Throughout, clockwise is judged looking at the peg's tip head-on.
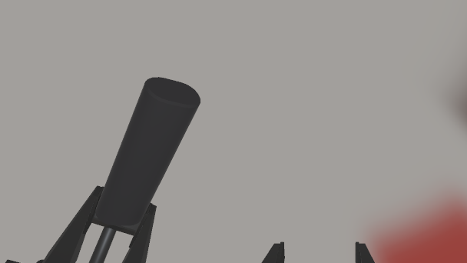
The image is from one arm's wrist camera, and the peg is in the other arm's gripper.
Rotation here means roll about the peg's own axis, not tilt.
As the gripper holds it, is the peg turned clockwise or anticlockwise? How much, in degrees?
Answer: Anticlockwise, 21°
